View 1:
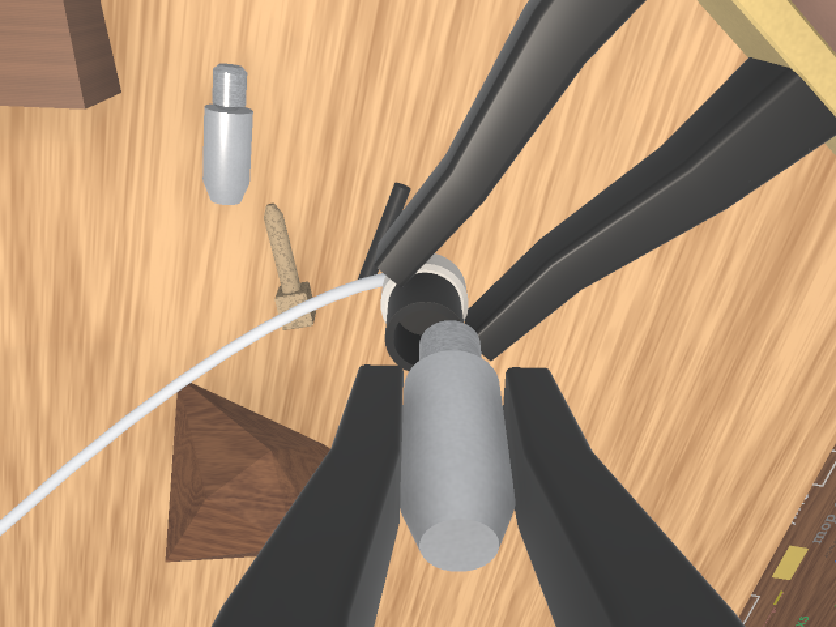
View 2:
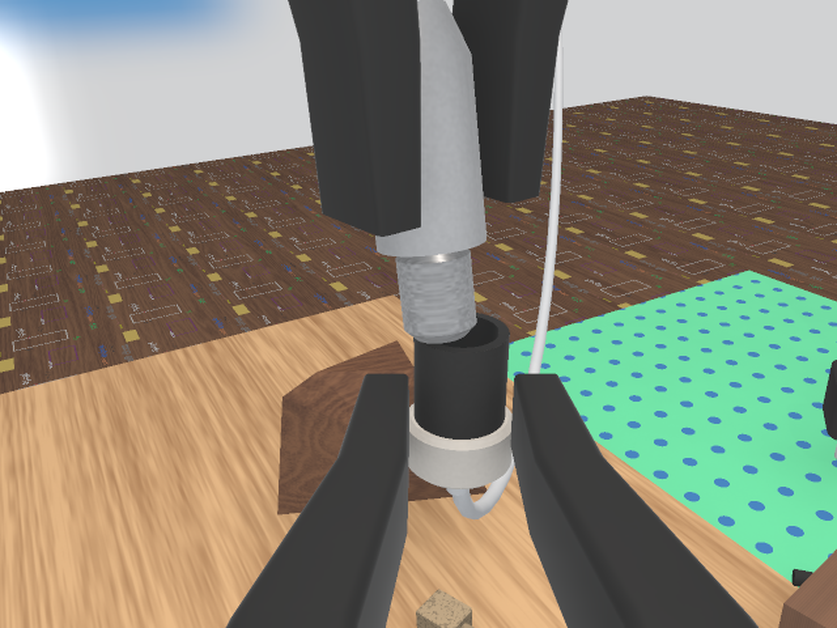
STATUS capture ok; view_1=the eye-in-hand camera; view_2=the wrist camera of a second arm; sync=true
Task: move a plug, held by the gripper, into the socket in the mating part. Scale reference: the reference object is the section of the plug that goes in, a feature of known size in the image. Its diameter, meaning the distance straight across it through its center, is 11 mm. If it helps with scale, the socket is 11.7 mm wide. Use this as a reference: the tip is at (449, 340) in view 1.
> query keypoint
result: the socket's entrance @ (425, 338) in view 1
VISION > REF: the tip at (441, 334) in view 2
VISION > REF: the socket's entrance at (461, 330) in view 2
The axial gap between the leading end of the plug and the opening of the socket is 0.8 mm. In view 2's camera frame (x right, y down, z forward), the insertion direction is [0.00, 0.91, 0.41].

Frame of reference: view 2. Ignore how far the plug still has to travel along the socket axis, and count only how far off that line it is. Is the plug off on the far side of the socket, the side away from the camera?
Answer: No
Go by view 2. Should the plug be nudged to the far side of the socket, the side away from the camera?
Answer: Yes
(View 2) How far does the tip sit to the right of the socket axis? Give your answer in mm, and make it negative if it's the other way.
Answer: -3.1
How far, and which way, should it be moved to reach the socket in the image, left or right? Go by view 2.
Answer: 3.1 mm right
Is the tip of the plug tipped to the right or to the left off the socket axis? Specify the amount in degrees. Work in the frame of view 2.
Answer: Right, 6.6 degrees
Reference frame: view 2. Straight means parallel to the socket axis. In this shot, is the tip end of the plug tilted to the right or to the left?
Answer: It's tilted to the right.
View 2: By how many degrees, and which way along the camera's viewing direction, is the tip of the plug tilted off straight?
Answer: 7.4° toward the camera
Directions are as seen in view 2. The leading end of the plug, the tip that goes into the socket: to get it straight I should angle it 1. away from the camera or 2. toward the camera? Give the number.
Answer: 1
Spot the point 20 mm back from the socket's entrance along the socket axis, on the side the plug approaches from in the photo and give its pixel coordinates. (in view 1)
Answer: (426, 393)
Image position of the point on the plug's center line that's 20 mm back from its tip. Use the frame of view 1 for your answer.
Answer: (453, 413)
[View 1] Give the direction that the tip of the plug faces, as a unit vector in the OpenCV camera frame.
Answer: [0.01, -0.55, 0.84]
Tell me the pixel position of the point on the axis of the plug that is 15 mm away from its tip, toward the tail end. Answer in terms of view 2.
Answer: (430, 236)
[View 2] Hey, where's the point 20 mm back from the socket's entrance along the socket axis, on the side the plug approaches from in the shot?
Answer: (464, 205)
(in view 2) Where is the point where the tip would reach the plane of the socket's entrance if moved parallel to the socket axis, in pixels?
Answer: (441, 339)
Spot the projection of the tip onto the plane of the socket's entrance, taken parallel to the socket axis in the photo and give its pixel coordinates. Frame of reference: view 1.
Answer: (449, 338)
